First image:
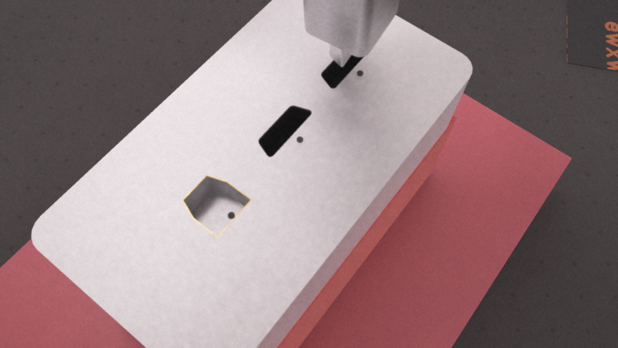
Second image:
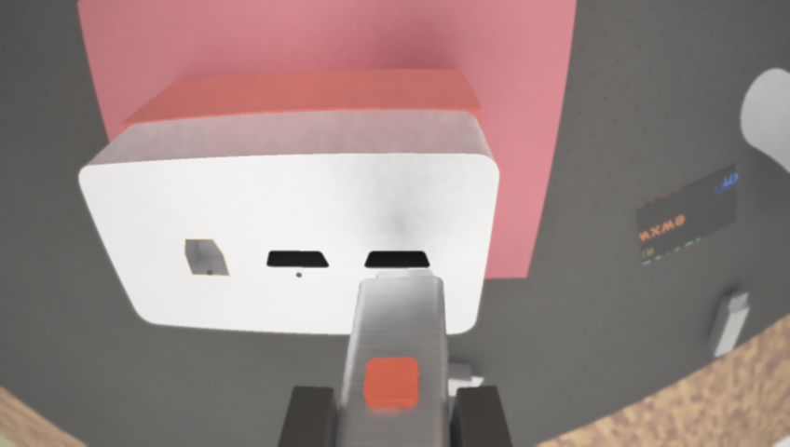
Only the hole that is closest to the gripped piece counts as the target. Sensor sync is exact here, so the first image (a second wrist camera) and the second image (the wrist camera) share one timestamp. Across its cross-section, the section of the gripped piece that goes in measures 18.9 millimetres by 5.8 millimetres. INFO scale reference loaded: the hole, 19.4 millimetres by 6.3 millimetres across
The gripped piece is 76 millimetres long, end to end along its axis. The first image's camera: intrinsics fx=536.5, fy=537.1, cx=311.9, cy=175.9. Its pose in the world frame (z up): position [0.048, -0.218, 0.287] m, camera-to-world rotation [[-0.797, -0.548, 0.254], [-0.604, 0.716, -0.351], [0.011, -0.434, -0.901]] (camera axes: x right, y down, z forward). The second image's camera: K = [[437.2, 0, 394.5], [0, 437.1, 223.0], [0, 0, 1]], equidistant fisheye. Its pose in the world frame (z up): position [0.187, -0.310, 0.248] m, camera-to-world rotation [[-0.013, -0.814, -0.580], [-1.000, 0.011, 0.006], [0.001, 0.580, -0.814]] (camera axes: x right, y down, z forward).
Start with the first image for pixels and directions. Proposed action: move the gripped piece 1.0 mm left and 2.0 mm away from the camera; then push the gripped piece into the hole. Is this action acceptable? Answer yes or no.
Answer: No. That move goes the wrong way. Tilt the gripped piece's back end 2.5 degrees away from the camera, pivoting on its tip. Turn it 6.3 degrees clockwise, as seen from its back end. Shift the gripped piece 1.0 mm left and 2.0 mm towards the camera. Then guide it straight in.
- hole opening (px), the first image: (343, 63)
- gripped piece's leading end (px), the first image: (349, 42)
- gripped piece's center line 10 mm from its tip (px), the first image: (350, 21)
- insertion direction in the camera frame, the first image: [-0.01, 0.43, 0.90]
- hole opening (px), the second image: (397, 259)
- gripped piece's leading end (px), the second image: (405, 277)
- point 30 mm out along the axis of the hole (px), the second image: (397, 337)
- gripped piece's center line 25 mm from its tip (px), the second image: (401, 346)
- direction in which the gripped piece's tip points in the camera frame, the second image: [0.05, -0.58, 0.81]
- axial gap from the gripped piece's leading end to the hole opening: 7.9 mm
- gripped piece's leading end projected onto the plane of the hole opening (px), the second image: (404, 259)
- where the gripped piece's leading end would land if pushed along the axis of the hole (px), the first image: (347, 59)
